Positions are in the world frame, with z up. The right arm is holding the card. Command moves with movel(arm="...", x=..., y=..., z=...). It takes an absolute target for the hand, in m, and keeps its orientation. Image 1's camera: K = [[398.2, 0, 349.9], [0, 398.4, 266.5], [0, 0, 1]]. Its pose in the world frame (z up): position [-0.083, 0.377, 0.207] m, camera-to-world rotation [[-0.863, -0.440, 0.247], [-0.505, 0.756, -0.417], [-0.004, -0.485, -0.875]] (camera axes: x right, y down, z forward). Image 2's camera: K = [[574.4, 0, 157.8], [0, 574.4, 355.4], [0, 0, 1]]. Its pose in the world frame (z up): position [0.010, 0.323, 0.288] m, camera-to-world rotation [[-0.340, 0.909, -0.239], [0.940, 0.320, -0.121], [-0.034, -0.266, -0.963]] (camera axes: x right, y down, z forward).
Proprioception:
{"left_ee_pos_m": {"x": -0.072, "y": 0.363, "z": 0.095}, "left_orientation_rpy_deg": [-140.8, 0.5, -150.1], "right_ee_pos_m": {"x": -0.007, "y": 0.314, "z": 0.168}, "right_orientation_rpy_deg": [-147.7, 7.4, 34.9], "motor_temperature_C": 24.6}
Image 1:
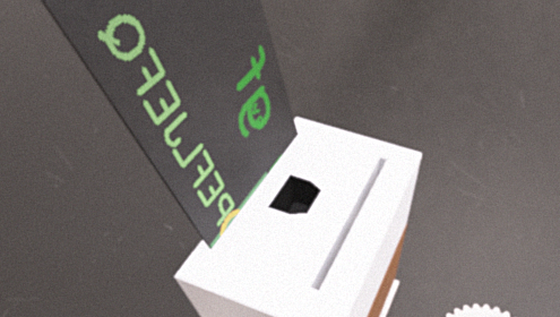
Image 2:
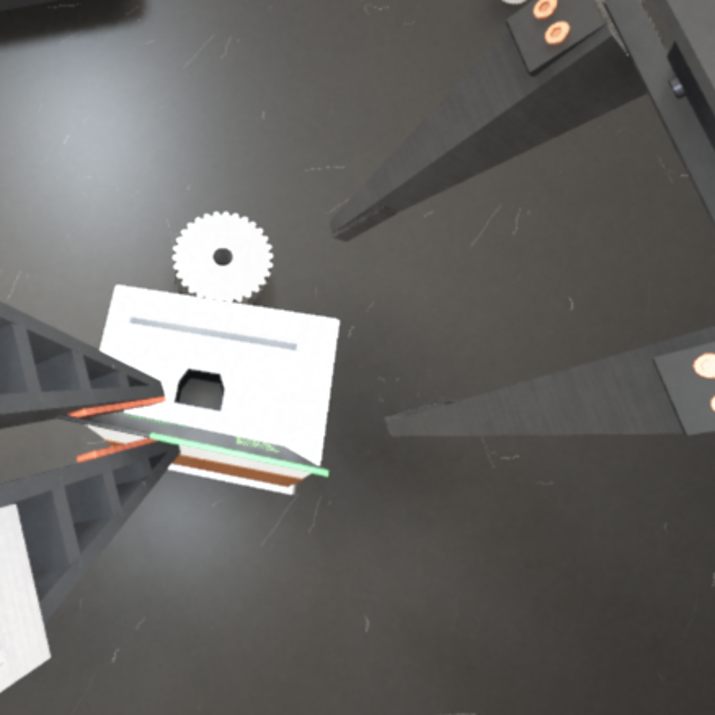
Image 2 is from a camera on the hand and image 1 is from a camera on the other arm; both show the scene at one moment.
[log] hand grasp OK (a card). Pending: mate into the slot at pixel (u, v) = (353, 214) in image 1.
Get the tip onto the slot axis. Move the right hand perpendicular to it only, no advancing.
movel(arm="right", x=-0.038, y=0.308, z=0.168)
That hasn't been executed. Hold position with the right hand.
movel(arm="right", x=-0.007, y=0.314, z=0.168)
